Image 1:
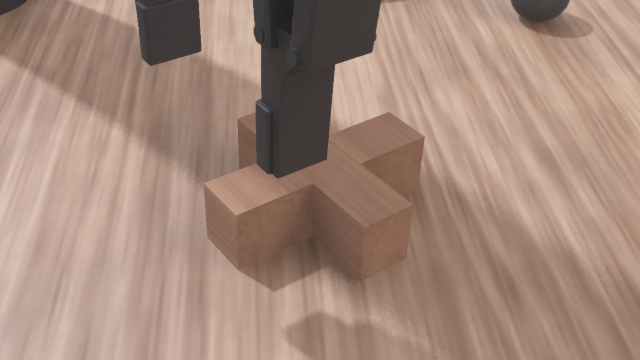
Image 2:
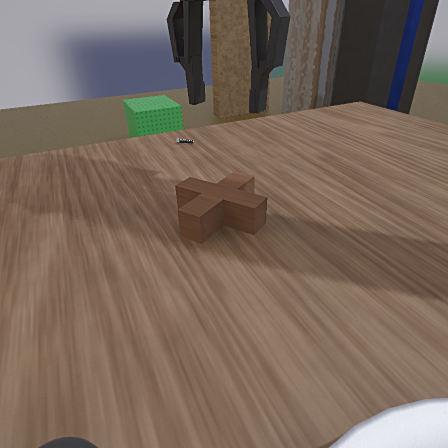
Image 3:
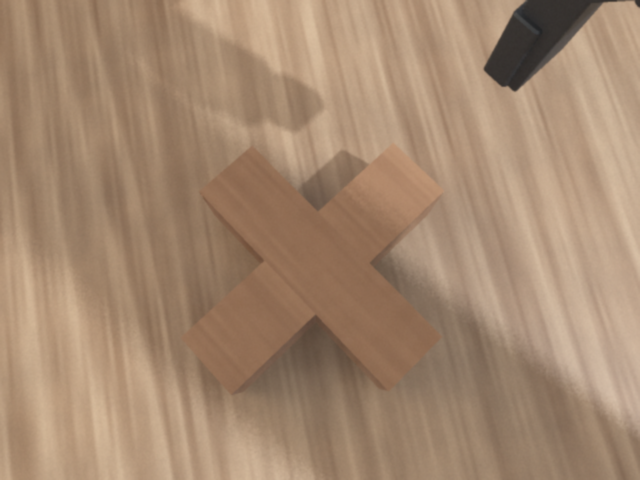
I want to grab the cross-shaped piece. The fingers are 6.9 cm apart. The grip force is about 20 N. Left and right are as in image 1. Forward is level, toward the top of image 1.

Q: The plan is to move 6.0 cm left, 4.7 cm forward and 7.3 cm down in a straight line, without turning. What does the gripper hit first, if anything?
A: Nothing
